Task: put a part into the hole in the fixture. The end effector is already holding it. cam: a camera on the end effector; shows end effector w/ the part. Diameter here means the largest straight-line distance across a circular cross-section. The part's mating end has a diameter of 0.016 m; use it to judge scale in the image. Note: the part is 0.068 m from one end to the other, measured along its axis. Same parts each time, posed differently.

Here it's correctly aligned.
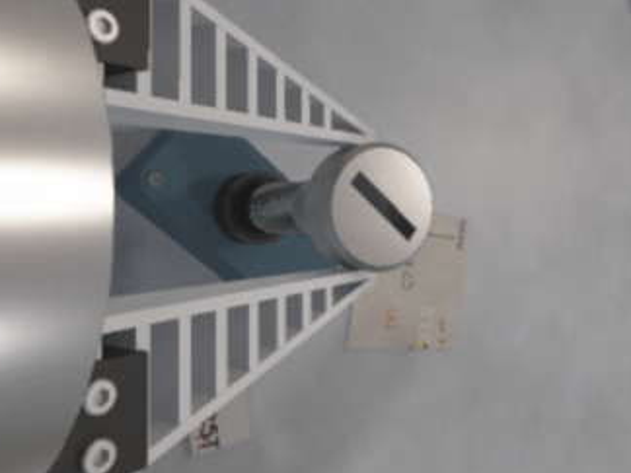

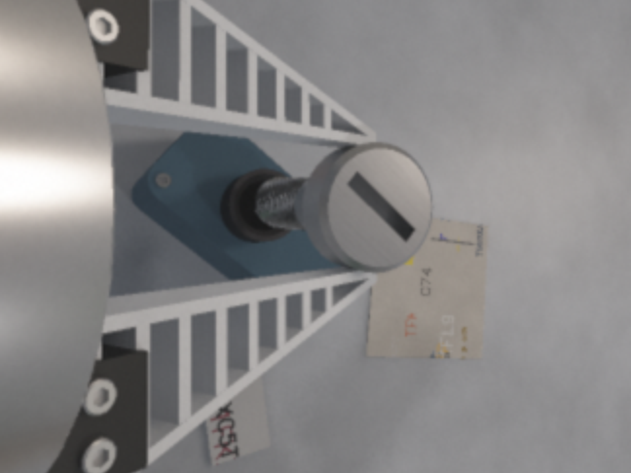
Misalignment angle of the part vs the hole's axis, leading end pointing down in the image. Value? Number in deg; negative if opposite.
-6.5

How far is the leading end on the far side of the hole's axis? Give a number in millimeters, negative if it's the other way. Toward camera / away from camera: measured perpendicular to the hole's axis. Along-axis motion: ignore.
+0.2
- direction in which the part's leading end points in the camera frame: [-0.53, 0.01, 0.85]
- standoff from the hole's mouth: 11.1 mm

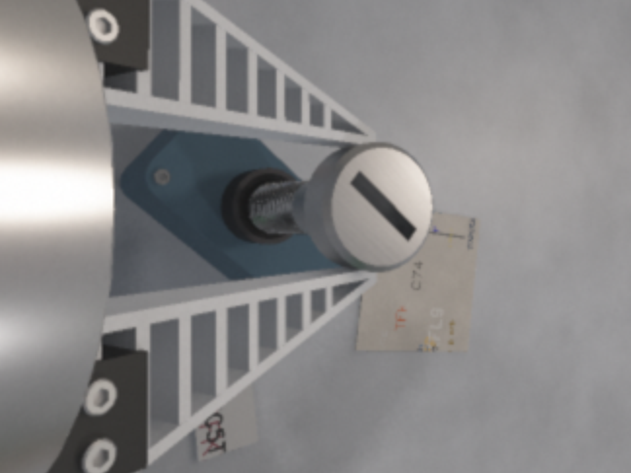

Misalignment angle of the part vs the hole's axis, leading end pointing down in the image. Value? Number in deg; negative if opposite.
0.0

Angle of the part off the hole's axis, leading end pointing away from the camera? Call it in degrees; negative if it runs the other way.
0.0

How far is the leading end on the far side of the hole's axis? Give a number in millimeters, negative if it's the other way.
-0.3
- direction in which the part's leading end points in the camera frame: [-0.56, 0.04, 0.83]
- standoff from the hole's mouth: 1.1 mm

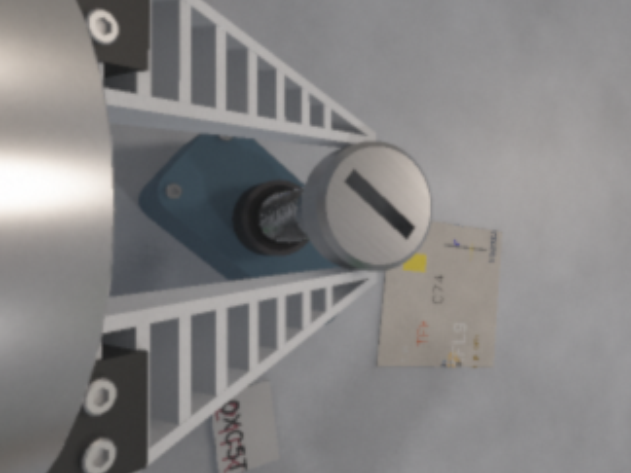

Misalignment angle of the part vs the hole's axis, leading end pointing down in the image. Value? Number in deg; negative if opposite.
0.0

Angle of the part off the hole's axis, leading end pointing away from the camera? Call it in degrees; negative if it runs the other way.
+0.1

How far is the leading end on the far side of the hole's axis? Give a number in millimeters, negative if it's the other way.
+0.1
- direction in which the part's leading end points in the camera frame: [-0.51, 0.09, 0.86]
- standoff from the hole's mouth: 0.6 mm
